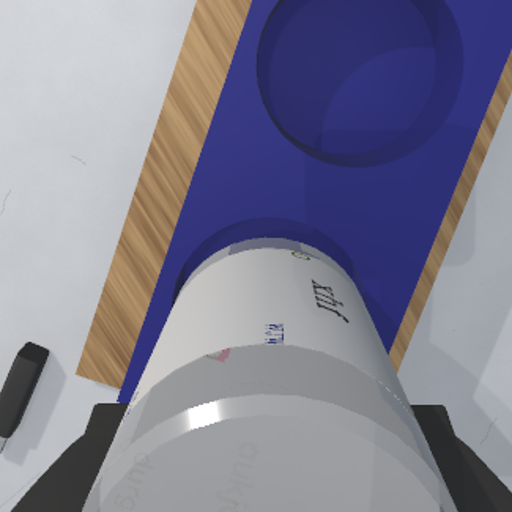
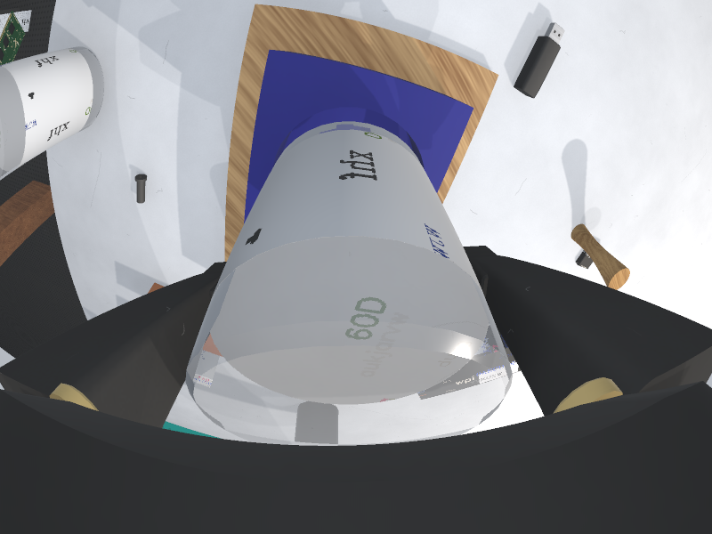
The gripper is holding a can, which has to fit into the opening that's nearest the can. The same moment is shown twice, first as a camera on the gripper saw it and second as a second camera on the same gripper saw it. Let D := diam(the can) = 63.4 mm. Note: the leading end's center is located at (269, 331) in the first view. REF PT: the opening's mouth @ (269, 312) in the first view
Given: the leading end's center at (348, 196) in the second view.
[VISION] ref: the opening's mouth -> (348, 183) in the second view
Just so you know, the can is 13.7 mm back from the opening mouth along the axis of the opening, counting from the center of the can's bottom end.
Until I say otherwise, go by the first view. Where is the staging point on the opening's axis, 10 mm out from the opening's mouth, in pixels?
(269, 326)
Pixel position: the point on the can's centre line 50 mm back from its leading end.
(269, 433)
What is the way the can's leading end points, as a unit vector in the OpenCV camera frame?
[0.01, -0.08, 1.00]
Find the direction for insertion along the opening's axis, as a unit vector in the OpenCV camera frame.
[0.00, -0.12, 0.99]
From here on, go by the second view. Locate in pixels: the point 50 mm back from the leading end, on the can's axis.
(348, 285)
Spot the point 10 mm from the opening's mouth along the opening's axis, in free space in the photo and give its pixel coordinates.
(348, 192)
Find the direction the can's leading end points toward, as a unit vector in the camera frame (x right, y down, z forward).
[-0.02, -0.67, 0.75]
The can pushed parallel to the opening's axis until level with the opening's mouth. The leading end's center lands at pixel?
(348, 183)
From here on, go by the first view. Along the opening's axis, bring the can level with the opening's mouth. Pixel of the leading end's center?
(269, 312)
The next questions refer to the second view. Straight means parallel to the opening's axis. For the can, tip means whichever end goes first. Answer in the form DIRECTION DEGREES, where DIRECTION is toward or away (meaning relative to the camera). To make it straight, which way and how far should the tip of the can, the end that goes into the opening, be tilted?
away 2.4
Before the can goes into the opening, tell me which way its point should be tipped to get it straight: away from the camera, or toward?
Away
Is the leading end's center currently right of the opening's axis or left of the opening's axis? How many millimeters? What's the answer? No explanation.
0.0 mm
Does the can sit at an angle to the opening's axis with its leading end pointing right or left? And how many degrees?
Left, 0.5 deg
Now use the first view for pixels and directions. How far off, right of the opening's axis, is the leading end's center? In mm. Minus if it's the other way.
0.0
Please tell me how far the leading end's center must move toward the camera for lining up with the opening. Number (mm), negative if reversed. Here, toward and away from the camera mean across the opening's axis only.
0.0
